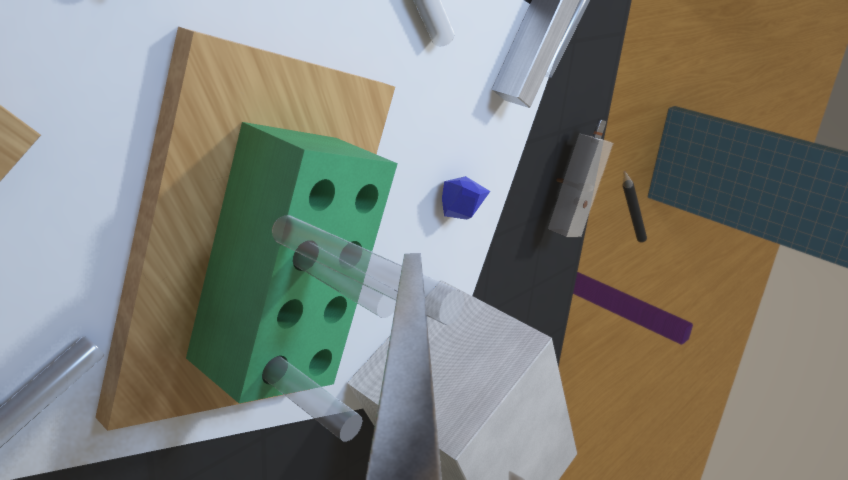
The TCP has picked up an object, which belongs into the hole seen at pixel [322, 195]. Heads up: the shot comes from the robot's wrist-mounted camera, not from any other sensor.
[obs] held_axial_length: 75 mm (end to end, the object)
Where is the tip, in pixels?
(283, 228)
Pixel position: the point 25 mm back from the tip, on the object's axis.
(331, 251)
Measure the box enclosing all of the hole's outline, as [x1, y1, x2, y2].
[308, 179, 335, 211]
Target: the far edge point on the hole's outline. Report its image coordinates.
(332, 201)
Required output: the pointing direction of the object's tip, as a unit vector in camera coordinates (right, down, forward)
[-0.72, -0.29, 0.63]
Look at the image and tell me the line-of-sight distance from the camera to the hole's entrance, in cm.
24.9 cm
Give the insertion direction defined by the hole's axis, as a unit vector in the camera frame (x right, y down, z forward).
[-0.73, -0.36, 0.59]
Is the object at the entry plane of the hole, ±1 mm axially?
yes
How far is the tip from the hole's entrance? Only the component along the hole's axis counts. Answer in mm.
0.5 mm
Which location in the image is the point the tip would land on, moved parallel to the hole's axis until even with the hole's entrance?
(282, 228)
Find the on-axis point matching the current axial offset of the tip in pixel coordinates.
(323, 195)
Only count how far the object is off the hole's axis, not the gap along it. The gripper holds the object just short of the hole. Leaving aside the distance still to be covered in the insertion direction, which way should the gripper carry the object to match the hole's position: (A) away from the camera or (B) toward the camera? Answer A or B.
A
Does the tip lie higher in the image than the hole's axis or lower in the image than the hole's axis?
lower
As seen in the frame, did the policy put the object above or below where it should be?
Below
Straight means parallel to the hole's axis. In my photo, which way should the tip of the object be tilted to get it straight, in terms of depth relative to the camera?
Toward the camera
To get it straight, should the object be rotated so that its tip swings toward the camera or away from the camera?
Toward the camera
